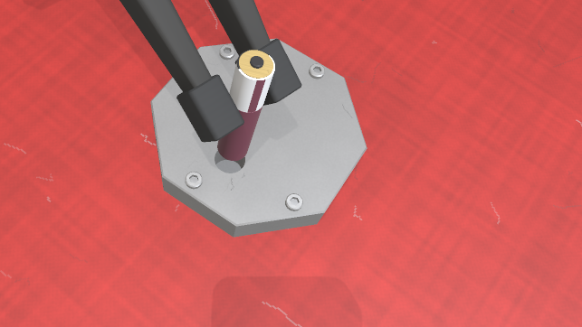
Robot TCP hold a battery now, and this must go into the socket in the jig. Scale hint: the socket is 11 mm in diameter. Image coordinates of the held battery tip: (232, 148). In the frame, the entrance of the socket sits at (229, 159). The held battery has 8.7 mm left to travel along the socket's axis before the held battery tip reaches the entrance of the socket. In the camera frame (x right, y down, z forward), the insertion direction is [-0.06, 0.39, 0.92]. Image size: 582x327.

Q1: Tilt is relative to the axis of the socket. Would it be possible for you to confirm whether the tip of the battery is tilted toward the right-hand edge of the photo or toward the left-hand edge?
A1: It is tilted toward the left-hand edge.

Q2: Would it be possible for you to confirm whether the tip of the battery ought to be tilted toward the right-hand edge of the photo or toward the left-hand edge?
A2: It ought to be tilted toward the right-hand edge.

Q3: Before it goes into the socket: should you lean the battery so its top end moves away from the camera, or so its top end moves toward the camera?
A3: toward

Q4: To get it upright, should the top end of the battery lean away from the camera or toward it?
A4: toward
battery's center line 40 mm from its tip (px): (253, 73)
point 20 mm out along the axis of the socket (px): (234, 131)
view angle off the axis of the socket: 27°
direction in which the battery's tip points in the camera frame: [-0.13, 0.44, 0.89]
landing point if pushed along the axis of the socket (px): (230, 159)
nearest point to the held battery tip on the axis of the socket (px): (231, 148)
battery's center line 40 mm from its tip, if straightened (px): (243, 79)
